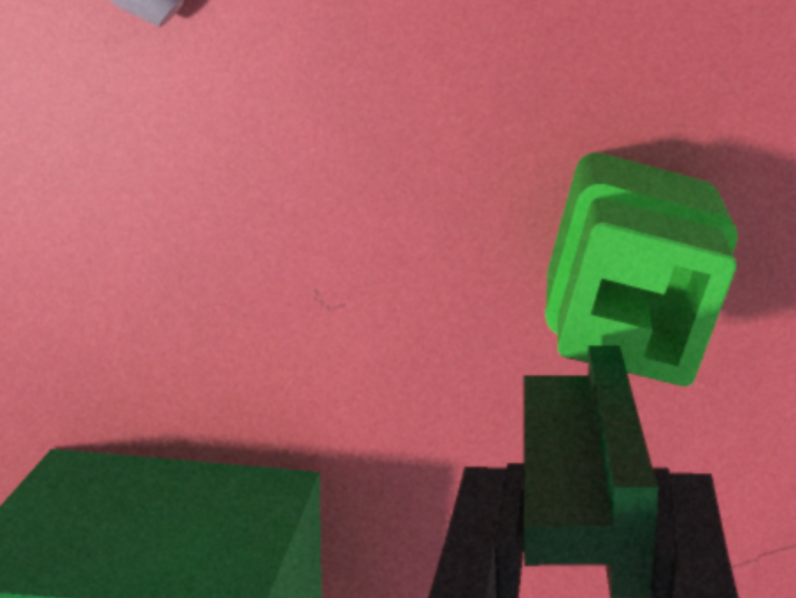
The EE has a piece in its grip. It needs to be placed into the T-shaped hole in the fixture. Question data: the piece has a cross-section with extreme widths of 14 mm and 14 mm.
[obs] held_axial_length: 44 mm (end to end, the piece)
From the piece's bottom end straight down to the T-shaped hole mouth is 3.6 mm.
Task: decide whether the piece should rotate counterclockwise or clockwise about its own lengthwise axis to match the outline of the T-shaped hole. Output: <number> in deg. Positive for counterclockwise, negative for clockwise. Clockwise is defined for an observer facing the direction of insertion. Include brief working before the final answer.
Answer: Across its tip, its midline runs from (523, 390) to (618, 390)
Matched to the T-shaped hole, that would run from (524, 379) to (616, 401)
So it's rolled about 14° counterclockwise
=> -14
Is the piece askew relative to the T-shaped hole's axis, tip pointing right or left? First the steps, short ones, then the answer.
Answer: Tip at (570, 390)
30 mm back along its center line: (582, 484)
If it were straight, that would be at (572, 501)
The difference has a component of 11.8 px right
At about 8.27 px/mm, that's 11.8 / 8.27 = 1.4 mm
Its tail end leans asin(1.4 / 30) = 3° that way, so its tip points left
=> left
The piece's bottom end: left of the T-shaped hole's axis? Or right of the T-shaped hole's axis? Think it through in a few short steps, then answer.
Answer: Tip at (570, 390), T-shaped hole at (645, 309)
Gap along the axis ≈ 3.6 mm
Pushed straight in, it lands at (570, 379)
Its miss has a component of 80.7 px left
Scale that way ≈ 6.77 px/mm
Offset = 80.7 / 6.77 = 11.9 mm
=> left
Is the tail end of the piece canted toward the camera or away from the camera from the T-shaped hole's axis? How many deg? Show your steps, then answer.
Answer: If it were straight, the piece would be seen about 27° from end-on
It's seen about 22° from end-on
Its tail end leans 27 - 22 = 5° toward the camera, so its tip points away from the camera
=> 5 deg toward
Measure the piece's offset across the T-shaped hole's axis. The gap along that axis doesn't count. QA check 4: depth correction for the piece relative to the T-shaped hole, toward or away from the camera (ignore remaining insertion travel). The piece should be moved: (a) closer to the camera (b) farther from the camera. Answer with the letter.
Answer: a
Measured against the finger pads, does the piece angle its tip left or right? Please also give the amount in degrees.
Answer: 4 deg left
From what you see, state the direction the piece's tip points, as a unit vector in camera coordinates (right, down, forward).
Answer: [-0.04, -0.41, 0.91]
